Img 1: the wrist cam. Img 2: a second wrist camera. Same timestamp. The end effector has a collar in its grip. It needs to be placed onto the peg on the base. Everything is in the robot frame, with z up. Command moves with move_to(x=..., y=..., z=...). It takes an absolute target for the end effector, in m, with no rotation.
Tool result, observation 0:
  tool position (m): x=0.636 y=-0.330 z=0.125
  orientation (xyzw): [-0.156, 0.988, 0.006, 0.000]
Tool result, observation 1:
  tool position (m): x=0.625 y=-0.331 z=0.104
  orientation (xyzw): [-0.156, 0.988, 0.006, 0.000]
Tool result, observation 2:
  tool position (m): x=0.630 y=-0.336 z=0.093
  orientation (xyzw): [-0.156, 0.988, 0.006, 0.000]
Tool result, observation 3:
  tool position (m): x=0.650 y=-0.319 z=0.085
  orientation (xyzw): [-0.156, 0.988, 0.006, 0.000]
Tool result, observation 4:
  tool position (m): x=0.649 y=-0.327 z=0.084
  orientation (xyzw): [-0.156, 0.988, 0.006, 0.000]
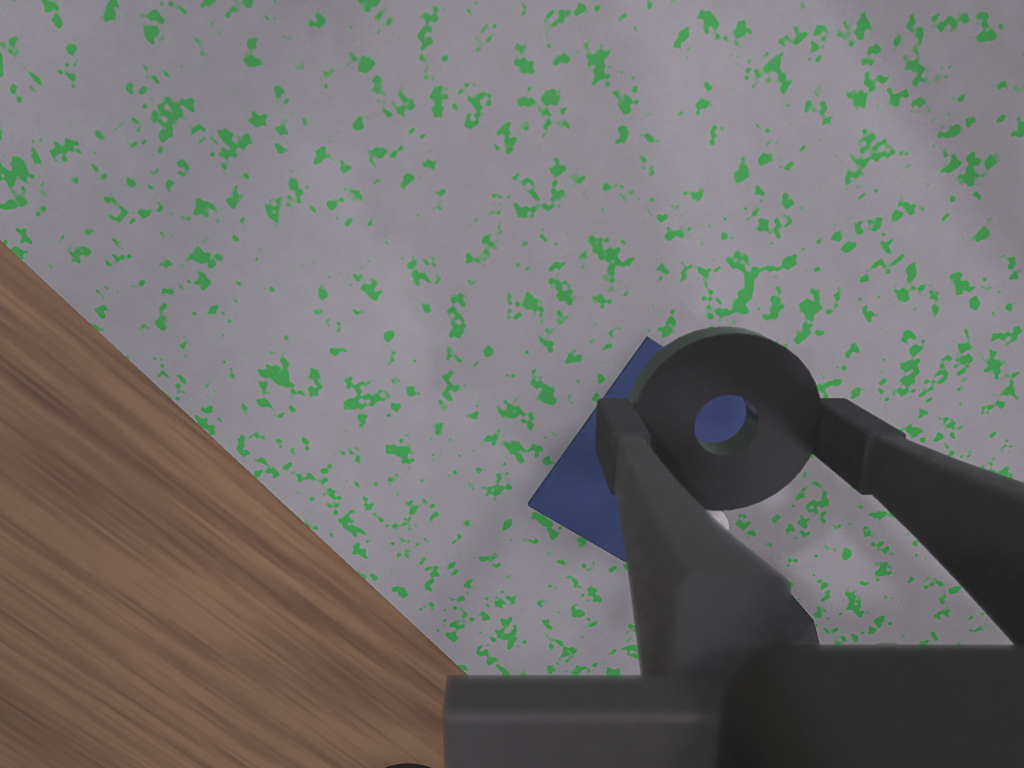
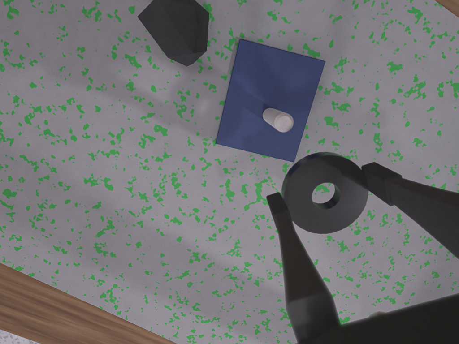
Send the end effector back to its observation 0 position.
move_to(x=0.636, y=-0.330, z=0.125)

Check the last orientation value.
[-0.156, 0.988, 0.006, 0.000]
